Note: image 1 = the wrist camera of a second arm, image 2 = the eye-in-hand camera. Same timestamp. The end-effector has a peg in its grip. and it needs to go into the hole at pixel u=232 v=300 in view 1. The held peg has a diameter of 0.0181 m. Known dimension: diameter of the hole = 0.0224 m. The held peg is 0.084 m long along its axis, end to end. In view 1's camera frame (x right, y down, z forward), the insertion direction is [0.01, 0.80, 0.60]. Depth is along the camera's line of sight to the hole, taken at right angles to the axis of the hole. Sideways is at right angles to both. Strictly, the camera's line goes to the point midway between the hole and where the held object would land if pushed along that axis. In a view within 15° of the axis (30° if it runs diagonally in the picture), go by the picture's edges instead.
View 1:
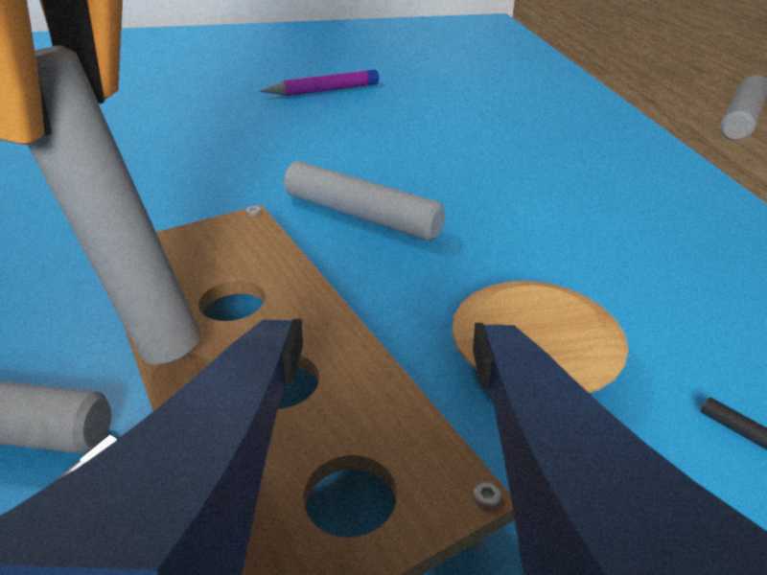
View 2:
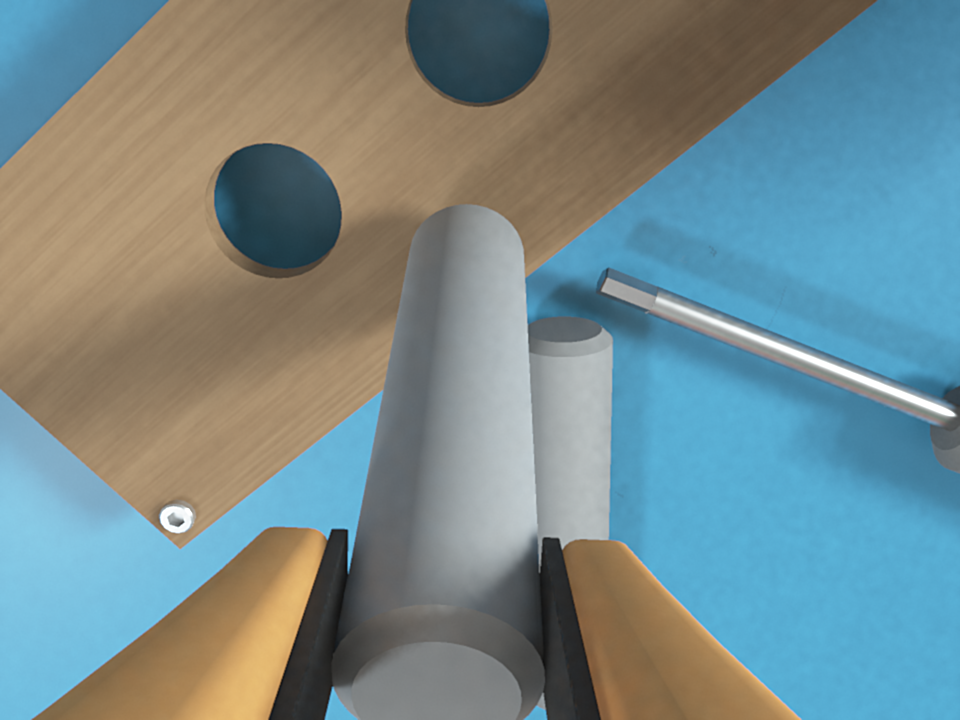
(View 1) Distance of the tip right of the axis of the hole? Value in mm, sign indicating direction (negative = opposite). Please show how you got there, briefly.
Tip at (173, 348), hole at (232, 300)
Gap along the axis ≈ 5.7 mm
Pushed straight in, it lands at (177, 362)
Its miss has a component of 67.4 px left
Scale that way ≈ 3.24 px/mm
Offset = 67.4 / 3.24 = 20.8 mm
=> -20.8
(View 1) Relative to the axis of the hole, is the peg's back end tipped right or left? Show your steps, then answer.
Tip at (173, 348)
50 mm back along its center line: (98, 196)
If it were straight, that would be at (129, 197)
The difference has a component of 31.9 px left
At about 4.34 px/mm, that's 31.9 / 4.34 = 7.4 mm
Its back end leans asin(7.4 / 50) = 9° that way, so its tip points right
=> Left
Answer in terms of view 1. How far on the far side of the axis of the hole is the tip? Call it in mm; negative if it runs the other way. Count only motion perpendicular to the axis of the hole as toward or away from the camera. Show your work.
View 1: tip at (173, 348), hole at (232, 300)
View 2: tip at (467, 252), hole at (273, 212)
Let g be the gap along the axis, d the offset away from view 1's camera, and s the offset to the right in view 1
s ≈ -20.8 mm
In view 1 it looks -10.7 mm out along the axis: 0.8 g + 0.59 d + 0.04 s = -10.7
In view 2 it looks -16.2 mm out along the axis: 0.31 g + 0.92 d - 0.23 s = -16.2
Solving: g = 6.0 mm, d = -24.8 mm
=> -24.8
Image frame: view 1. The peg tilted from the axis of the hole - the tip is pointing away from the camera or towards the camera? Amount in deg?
7 degrees towards
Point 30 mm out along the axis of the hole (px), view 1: (217, 224)
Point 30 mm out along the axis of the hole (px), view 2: (226, 263)
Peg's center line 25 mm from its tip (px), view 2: (461, 332)
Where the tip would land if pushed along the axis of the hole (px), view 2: (467, 243)
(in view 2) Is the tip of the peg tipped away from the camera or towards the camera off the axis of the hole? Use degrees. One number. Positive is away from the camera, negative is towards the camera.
-10
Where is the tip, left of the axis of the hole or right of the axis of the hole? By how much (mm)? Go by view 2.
30.7 mm right
